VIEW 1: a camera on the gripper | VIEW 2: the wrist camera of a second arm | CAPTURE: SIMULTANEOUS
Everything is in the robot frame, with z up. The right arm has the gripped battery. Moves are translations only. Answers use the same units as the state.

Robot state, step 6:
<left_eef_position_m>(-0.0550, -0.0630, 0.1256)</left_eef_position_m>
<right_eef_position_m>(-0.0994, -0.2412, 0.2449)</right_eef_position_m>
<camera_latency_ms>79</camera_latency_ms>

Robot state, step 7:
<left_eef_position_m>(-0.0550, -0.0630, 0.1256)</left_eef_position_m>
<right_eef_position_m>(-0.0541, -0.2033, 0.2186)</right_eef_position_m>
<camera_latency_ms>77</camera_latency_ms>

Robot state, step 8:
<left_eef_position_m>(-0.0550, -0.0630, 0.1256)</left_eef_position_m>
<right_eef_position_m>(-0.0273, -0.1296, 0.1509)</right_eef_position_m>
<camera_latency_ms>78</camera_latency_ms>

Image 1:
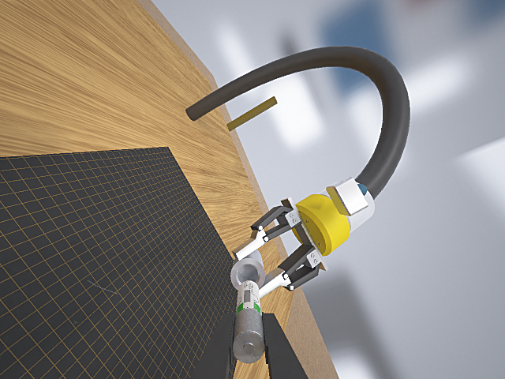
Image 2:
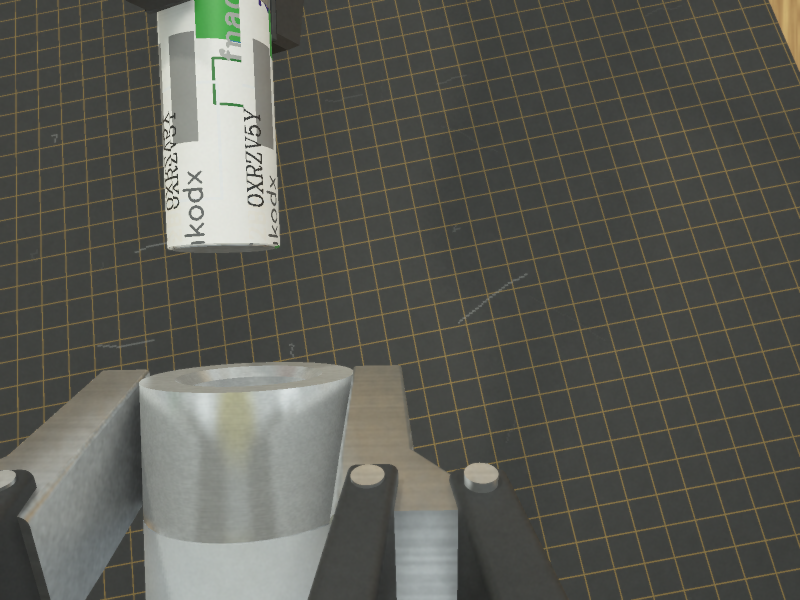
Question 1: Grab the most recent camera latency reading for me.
78 ms
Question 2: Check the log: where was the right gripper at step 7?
(-0.0541, -0.2033, 0.2186)
